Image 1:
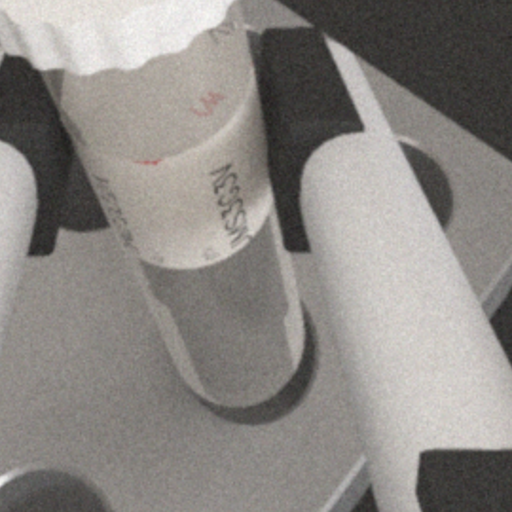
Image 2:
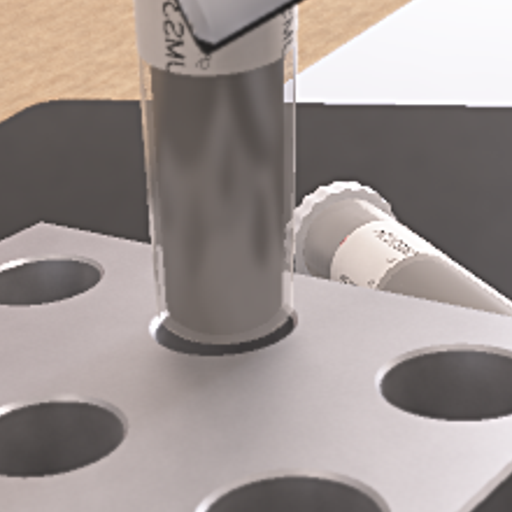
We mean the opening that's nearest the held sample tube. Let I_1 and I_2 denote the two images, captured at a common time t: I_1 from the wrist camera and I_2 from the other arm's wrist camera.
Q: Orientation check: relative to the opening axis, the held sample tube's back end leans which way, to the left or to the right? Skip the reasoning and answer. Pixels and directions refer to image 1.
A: left

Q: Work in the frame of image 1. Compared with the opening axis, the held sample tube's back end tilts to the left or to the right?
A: left

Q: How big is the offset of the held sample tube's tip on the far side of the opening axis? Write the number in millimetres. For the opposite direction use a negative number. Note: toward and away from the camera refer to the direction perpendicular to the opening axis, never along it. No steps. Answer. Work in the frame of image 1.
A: -0.5

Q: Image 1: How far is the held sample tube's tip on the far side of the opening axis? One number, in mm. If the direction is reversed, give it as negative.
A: -0.5

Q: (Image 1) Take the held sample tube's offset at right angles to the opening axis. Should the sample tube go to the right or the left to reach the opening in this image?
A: The right

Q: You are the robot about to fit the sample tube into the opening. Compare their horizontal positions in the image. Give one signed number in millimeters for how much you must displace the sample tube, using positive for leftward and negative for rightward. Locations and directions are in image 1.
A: -2.1 mm

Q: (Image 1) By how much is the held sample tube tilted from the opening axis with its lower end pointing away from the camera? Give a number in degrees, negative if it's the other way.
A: 2
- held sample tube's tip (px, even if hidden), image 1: (236, 332)
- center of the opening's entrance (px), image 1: (246, 341)
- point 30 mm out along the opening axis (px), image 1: (256, 268)
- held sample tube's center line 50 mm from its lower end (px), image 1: (193, 198)
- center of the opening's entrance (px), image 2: (223, 323)
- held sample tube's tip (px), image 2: (224, 308)
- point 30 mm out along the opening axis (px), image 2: (213, 177)
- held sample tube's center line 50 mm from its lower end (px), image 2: (217, 64)
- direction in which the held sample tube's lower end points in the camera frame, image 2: [0.09, 0.74, 0.67]
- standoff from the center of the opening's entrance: 4.2 mm
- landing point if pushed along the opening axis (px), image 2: (225, 327)
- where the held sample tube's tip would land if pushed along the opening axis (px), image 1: (235, 342)

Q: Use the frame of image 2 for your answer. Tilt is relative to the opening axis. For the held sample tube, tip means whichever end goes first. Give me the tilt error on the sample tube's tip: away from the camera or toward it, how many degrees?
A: Away from the camera, 11°

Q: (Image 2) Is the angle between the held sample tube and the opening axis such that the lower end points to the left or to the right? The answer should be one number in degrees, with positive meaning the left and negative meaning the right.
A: 2

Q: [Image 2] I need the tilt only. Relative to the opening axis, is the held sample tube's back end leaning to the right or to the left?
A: right
